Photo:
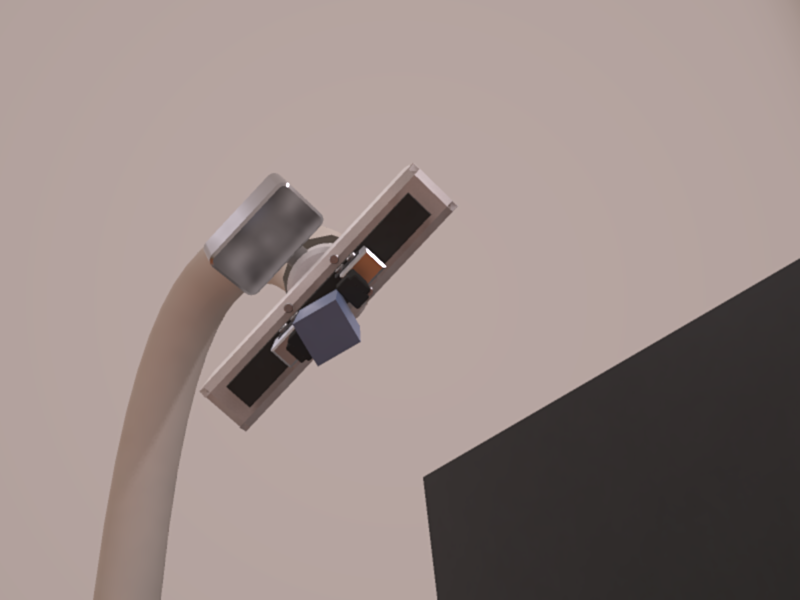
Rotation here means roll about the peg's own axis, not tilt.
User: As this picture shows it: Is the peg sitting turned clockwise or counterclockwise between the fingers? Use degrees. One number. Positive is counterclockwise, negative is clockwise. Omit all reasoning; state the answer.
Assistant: -17

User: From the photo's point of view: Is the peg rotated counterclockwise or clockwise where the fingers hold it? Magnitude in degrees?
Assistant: 17 degrees clockwise
